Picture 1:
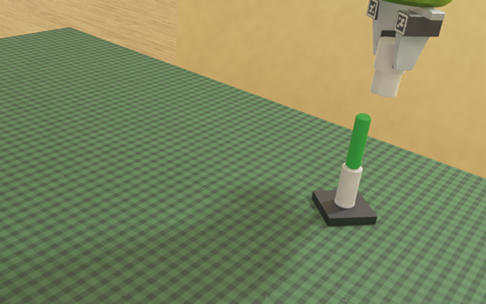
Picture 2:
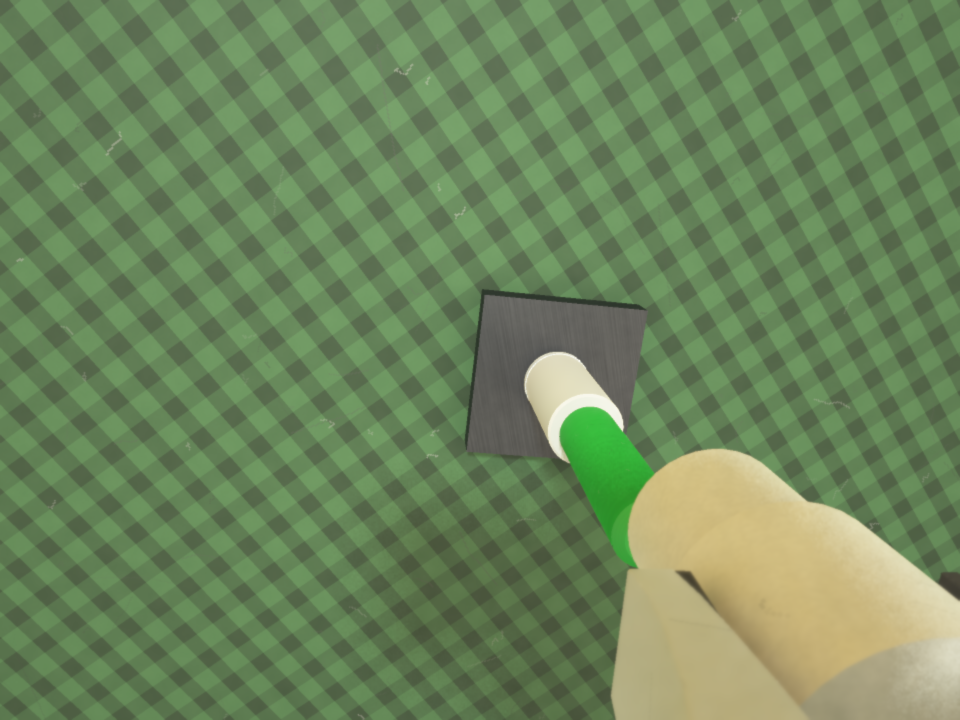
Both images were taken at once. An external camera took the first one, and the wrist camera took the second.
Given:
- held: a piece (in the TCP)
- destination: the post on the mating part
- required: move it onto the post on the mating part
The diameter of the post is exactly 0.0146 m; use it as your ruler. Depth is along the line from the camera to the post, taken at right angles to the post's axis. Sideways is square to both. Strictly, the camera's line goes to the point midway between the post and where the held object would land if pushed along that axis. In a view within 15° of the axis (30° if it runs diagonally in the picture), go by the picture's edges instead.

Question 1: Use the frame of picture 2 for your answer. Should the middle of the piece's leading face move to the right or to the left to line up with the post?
Left
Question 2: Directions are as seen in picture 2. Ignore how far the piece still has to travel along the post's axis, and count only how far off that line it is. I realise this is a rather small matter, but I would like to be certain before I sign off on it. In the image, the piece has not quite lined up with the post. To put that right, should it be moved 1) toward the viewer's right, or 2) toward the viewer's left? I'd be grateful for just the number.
2
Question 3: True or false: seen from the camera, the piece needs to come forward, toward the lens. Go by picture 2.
False
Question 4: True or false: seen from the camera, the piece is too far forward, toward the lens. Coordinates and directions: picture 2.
True
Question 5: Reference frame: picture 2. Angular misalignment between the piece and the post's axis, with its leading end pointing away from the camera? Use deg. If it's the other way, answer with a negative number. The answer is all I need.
1
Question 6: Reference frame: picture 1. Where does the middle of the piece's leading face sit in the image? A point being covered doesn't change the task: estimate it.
(383, 92)
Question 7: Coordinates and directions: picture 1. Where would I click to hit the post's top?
(364, 115)
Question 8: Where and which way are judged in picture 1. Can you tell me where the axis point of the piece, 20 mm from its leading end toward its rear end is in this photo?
(388, 71)
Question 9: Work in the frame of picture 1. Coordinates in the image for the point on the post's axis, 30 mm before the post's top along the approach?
(370, 84)
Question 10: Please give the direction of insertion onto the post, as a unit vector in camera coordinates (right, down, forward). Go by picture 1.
[-0.10, 0.88, 0.46]
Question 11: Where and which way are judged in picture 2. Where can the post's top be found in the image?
(653, 538)
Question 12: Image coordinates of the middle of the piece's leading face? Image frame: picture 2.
(707, 524)
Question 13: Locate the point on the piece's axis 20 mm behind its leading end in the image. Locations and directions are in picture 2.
(769, 601)
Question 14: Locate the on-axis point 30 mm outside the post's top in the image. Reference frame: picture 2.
(719, 644)
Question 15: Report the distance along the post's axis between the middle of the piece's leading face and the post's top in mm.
22.1 mm
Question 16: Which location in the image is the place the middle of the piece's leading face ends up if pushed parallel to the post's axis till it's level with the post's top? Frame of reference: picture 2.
(659, 464)
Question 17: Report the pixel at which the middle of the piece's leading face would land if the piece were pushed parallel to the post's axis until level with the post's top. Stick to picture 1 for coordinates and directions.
(377, 114)
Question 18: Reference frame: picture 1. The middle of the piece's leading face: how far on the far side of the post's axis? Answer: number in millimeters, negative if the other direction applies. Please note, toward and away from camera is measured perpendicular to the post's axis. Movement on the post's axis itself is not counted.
8.3
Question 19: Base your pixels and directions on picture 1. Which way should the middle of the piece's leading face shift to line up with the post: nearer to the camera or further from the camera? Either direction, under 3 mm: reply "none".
Nearer
